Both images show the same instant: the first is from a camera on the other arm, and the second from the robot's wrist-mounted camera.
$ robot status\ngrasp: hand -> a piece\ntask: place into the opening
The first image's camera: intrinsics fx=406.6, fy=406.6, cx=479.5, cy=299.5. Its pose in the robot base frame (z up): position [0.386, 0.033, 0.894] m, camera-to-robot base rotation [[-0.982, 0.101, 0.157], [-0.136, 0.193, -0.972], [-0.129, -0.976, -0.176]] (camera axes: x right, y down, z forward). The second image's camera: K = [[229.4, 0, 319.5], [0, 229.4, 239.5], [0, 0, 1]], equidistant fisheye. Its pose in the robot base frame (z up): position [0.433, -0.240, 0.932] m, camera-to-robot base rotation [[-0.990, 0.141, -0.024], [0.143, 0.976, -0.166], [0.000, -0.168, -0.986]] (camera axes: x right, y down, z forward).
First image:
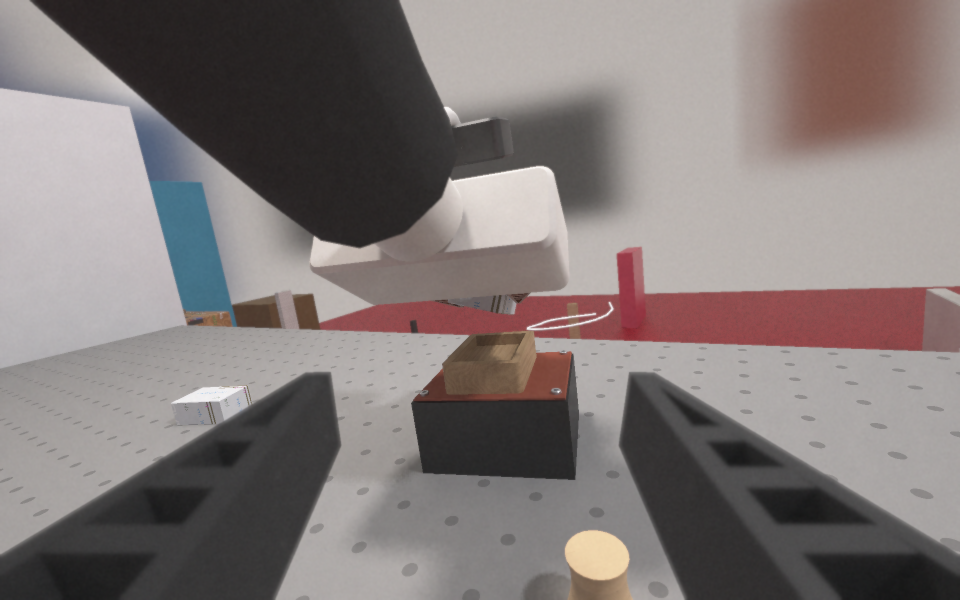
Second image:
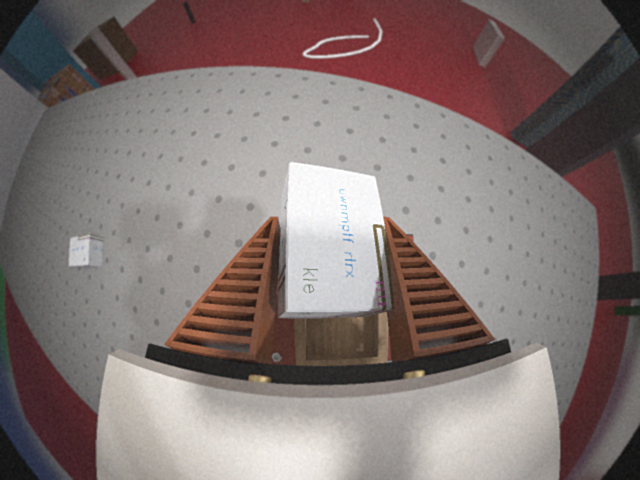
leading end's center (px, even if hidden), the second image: [321, 253]
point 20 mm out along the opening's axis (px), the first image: [487, 317]
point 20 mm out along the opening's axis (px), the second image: [346, 313]
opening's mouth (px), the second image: [342, 307]
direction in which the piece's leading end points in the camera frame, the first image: [-0.20, 0.98, 0.01]
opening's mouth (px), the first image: [491, 346]
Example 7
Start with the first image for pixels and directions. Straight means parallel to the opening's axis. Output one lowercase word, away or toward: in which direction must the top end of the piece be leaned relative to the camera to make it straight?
toward
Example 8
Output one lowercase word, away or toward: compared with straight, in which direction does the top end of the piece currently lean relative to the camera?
away
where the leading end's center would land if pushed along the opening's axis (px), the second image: [321, 257]
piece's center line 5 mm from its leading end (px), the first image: [484, 302]
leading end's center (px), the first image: [483, 309]
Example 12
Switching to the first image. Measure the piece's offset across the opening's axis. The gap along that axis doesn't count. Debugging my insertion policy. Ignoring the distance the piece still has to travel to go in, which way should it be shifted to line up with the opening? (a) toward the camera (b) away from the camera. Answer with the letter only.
a
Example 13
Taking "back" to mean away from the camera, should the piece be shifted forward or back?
forward
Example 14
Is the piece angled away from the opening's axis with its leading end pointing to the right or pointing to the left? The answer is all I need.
left
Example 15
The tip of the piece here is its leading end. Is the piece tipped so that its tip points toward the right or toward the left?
Its tip points toward the left.
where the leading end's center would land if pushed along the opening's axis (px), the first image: [486, 335]
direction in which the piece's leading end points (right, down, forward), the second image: [-0.27, 0.40, 0.88]
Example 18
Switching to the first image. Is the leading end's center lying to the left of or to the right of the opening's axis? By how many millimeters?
3 mm left
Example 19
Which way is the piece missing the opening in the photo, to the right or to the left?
It's missing it to the left.
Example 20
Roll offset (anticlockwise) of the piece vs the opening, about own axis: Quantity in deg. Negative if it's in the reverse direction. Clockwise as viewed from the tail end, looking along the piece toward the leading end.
-1.1
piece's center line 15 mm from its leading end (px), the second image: [333, 239]
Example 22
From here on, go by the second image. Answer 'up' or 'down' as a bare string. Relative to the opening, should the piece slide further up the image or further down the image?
down
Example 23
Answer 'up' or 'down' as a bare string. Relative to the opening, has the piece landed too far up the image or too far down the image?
up
